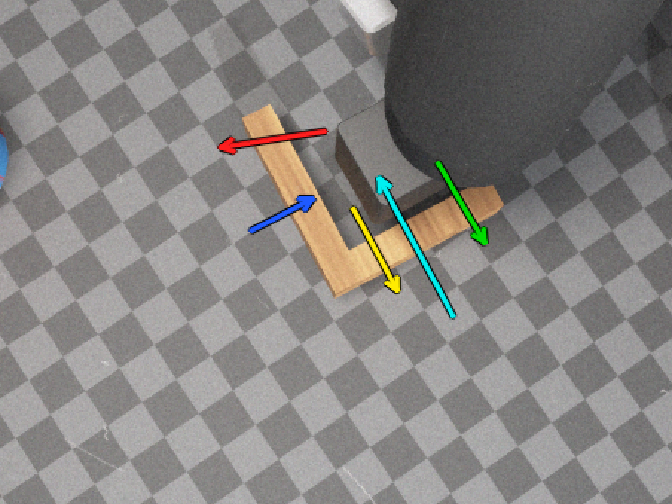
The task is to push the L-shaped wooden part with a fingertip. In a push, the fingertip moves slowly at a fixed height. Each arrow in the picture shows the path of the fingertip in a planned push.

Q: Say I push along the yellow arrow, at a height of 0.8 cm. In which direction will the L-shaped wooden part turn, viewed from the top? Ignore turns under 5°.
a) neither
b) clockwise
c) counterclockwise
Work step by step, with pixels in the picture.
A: The push goes from (353, 208) to (397, 290).
In the picture, it goes mostly down.
The center of mass is at (356, 215).
The push's line passes through the center of mass.
Pushing down, through the center of mass, slides it with almost no turn.
Answer: a
